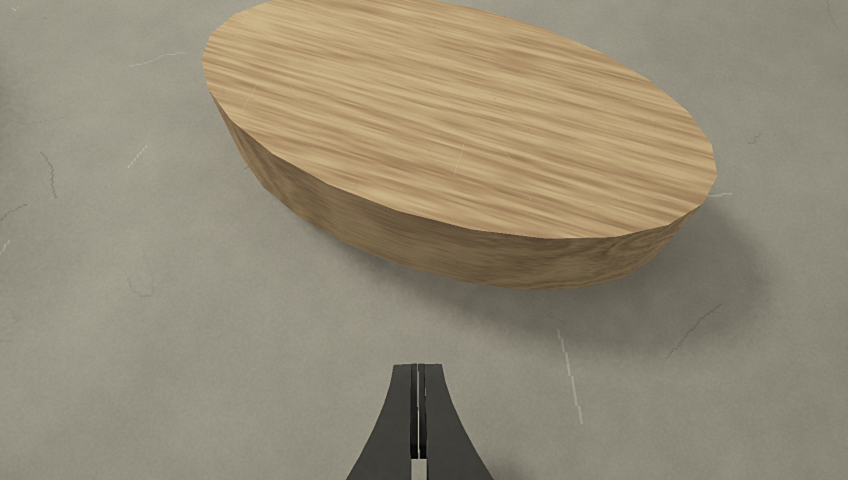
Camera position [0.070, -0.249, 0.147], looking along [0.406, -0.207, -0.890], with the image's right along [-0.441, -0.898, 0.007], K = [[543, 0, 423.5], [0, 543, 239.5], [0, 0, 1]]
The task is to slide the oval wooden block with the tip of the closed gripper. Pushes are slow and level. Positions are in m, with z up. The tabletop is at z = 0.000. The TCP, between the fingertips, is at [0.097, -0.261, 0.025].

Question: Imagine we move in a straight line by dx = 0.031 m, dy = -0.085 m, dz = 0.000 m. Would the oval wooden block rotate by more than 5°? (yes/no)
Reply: yes
